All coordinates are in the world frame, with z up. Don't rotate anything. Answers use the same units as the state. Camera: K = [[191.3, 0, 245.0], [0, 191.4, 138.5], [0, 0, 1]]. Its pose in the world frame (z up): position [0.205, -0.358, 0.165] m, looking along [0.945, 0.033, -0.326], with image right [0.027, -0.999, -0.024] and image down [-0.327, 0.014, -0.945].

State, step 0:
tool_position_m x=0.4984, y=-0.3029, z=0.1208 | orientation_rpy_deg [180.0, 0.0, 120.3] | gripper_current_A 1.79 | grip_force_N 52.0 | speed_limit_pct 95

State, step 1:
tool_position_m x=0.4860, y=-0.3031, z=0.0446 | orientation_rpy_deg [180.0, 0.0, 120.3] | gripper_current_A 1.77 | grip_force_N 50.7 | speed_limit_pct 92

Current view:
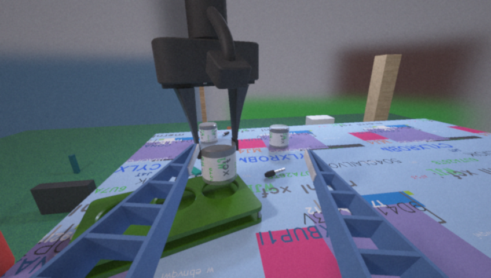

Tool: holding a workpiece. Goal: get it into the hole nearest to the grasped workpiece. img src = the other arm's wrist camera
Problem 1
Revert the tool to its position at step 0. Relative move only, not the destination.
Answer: x=0.0124, y=0.0002, z=0.0762
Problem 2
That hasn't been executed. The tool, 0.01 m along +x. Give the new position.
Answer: x=0.4960, y=-0.3031, z=0.0446
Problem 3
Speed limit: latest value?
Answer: 92%
